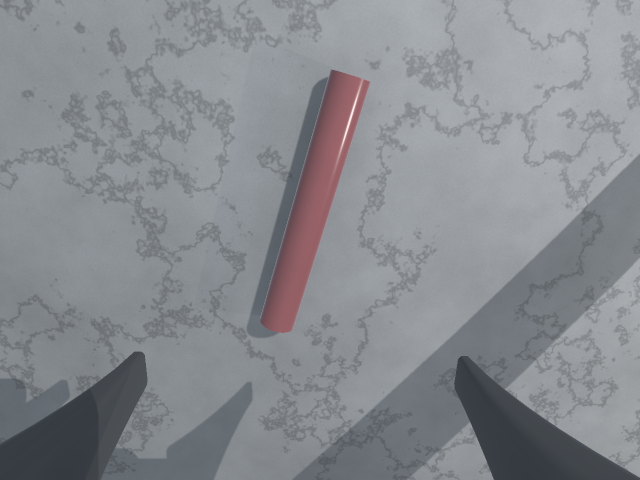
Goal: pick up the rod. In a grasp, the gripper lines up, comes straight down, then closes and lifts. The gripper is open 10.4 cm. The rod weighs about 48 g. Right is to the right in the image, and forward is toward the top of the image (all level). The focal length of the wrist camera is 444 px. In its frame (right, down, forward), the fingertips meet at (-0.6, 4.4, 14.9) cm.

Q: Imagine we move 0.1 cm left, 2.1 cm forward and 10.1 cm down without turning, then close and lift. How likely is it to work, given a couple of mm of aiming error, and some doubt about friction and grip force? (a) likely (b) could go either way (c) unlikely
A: c

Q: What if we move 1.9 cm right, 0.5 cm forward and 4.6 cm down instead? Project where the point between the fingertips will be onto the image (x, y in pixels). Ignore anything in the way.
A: (348, 294)

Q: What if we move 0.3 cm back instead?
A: (302, 376)

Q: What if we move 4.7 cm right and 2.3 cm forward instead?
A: (448, 307)

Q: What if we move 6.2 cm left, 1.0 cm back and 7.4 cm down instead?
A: (180, 298)

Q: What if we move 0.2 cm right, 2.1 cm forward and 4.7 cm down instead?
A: (307, 259)

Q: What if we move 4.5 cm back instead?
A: (304, 473)

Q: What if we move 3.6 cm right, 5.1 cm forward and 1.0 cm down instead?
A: (412, 213)
